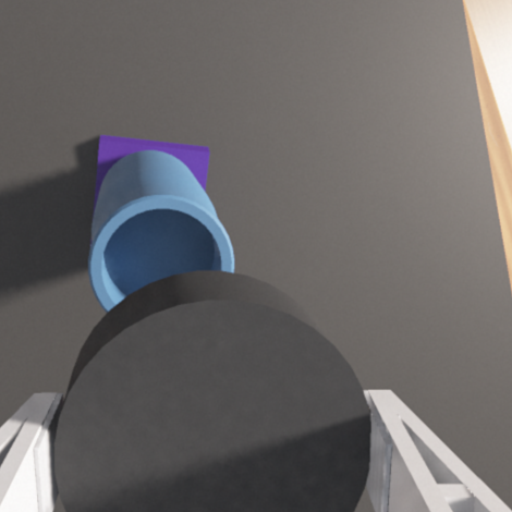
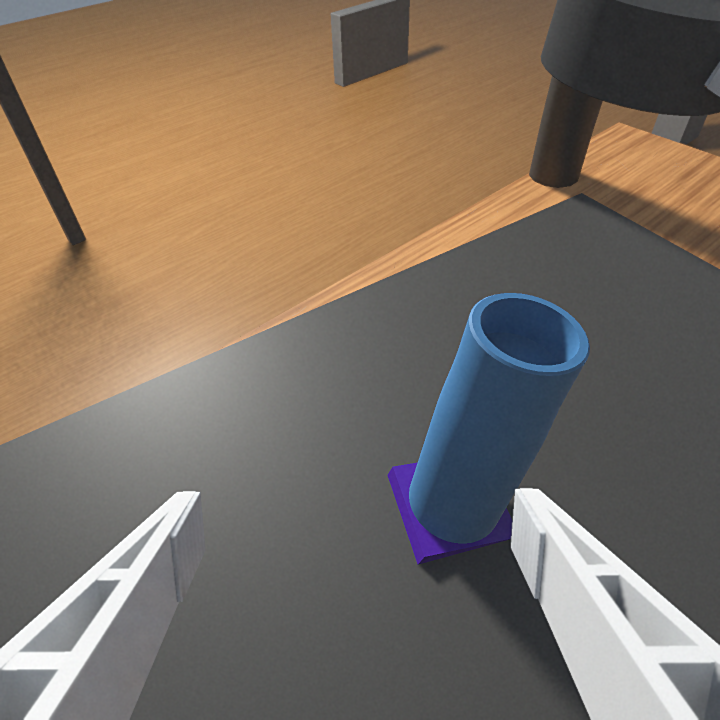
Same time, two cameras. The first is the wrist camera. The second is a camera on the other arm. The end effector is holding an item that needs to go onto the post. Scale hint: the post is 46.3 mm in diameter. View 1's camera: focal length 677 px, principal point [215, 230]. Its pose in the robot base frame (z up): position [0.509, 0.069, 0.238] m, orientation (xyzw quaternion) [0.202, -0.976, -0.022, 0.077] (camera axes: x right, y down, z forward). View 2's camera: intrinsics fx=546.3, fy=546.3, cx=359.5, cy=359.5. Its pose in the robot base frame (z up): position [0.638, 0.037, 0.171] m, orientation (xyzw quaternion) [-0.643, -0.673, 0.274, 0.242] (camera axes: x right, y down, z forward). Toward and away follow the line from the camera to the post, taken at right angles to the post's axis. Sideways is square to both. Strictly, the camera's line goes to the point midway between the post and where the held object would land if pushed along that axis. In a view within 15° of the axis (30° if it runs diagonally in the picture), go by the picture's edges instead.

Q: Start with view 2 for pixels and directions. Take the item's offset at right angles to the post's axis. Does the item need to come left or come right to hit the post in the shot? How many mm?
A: Right, 1.6 mm

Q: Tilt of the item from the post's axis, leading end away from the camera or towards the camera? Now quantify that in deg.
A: away, 3°

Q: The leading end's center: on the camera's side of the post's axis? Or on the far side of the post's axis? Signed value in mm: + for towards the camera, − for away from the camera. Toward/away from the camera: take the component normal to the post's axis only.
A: -4.0

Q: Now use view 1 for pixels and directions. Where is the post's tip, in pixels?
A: [162, 267]

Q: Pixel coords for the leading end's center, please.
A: [206, 402]

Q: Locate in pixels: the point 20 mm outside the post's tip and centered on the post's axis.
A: [165, 286]

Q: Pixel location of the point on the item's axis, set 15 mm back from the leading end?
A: [214, 440]

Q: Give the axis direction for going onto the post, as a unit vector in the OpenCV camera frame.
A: [-0.13, -0.21, 0.97]

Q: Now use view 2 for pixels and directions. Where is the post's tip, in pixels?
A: [529, 329]

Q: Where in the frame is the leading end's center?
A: [635, 74]

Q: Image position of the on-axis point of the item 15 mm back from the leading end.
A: [662, 11]

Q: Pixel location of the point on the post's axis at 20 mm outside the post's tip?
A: [548, 287]

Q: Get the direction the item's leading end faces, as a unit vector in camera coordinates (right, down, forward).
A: [-0.08, 0.68, 0.73]

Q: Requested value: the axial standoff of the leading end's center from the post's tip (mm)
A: 89.1 mm

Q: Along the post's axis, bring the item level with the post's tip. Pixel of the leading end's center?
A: [528, 322]

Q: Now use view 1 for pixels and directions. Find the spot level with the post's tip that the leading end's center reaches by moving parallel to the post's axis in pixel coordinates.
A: [174, 273]

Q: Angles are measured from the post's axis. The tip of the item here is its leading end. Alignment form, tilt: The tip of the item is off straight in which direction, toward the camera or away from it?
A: The tip is off straight by 3° away from the camera.

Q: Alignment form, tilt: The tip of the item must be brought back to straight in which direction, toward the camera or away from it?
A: The tip must be brought back 3° toward the camera.
